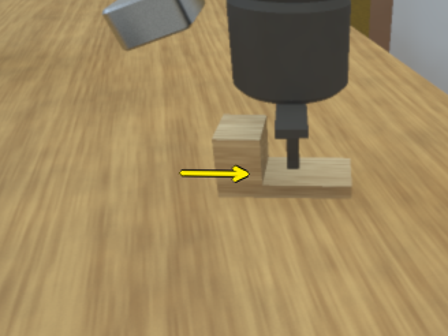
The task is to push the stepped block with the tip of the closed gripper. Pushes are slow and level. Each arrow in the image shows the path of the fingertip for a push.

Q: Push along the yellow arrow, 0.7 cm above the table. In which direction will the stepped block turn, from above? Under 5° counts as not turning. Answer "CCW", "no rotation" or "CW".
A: no rotation
